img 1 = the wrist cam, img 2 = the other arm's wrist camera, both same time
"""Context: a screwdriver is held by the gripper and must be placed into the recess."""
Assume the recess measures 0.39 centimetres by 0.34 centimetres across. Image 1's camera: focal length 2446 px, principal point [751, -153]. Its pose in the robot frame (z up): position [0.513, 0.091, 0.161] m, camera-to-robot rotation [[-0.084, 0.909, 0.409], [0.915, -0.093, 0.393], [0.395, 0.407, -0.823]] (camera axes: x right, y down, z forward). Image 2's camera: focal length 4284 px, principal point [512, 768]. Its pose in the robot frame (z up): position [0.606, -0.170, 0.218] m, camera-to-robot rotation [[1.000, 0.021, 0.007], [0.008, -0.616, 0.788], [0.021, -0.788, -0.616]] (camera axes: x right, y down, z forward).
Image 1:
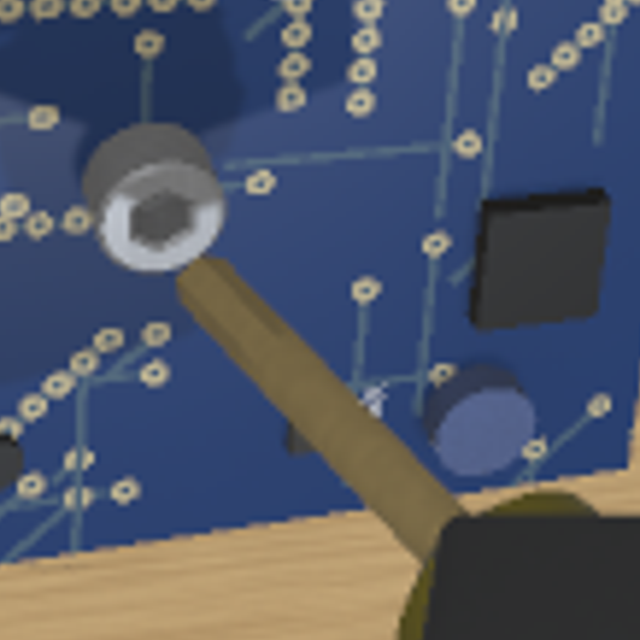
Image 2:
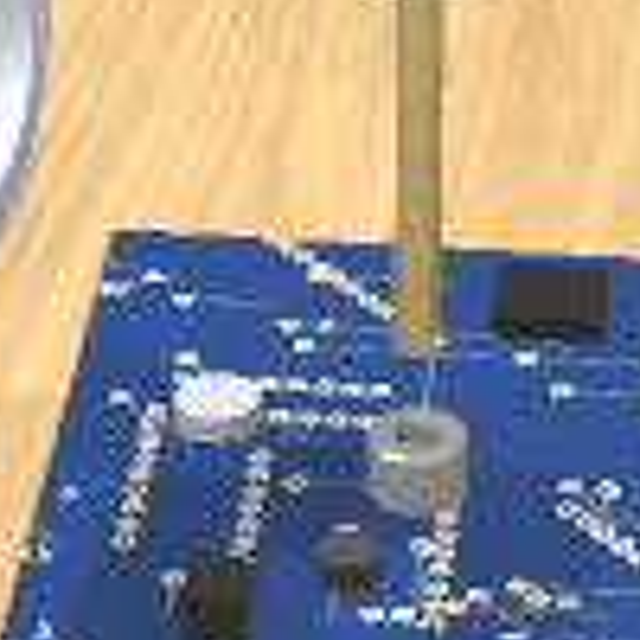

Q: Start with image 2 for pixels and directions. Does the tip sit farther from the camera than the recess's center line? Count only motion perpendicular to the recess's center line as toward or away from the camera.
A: Yes
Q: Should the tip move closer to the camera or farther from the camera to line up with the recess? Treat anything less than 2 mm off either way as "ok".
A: ok
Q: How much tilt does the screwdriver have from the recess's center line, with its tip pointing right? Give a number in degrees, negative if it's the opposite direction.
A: 0
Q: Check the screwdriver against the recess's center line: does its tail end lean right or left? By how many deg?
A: 0°
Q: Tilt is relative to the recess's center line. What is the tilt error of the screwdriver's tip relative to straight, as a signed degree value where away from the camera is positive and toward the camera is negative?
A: -15°
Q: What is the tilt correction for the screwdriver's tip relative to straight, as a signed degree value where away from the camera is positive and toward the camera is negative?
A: +15°
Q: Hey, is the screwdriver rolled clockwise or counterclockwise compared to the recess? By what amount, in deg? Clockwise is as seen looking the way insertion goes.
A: Can't tell exactly from this view: somewhere between 1° counterclockwise and 30° counterclockwise. A closer look or another angle would help.
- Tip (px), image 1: [199, 277]
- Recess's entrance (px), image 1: [163, 221]
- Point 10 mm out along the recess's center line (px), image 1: [196, 311]
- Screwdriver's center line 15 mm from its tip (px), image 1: [322, 408]
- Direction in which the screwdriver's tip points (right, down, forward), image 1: [-0.62, -0.37, 0.69]
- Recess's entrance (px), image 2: [417, 431]
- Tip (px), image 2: [416, 353]
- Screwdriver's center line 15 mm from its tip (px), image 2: [418, 167]
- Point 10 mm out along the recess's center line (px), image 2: [418, 324]
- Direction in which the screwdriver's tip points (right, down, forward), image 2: [-0.02, 0.92, 0.39]
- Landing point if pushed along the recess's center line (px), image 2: [415, 426]
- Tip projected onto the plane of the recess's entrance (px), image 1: [176, 217]
